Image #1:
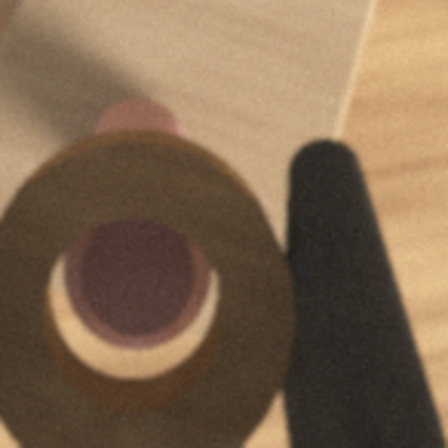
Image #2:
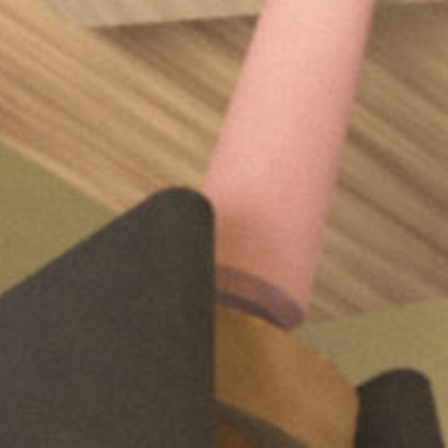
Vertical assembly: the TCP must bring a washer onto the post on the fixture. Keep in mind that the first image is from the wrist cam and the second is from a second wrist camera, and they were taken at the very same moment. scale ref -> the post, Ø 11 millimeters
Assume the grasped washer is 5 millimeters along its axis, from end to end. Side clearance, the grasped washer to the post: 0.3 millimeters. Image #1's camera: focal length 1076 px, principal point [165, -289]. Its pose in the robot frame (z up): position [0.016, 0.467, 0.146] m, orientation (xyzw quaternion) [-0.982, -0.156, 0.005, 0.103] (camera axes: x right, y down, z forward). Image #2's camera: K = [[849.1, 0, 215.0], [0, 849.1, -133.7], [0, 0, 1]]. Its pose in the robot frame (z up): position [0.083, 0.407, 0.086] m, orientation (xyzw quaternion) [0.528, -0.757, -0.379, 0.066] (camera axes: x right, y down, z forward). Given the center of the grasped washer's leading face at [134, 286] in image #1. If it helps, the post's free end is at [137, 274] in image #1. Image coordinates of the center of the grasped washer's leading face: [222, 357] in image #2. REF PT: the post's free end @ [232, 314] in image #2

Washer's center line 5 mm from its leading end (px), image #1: [133, 310]
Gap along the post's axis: 3.1 mm
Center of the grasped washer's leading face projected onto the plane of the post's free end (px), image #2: [233, 316]
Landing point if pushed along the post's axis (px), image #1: [134, 272]
